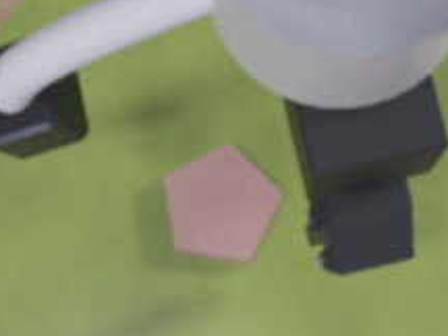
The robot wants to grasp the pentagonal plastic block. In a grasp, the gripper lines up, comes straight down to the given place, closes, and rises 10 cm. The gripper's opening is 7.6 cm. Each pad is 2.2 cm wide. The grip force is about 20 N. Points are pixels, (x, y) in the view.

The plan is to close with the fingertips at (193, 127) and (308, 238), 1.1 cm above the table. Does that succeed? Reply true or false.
true
